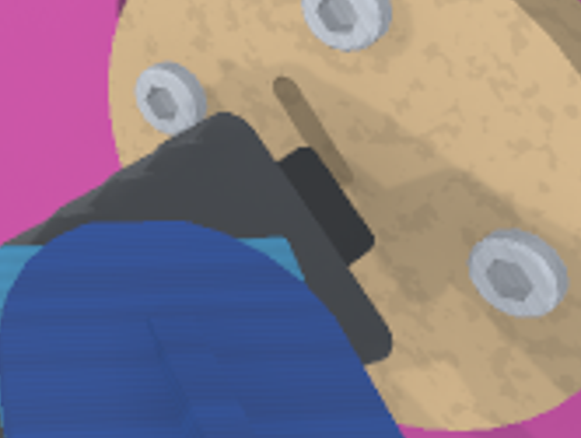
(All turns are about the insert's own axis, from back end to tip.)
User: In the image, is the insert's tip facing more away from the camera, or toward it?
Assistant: away
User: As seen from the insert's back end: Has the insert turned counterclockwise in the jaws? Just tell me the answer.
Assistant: no
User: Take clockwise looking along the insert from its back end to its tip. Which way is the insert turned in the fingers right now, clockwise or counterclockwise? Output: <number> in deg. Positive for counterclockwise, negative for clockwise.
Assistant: -26
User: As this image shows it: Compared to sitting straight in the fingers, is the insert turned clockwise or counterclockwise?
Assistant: clockwise
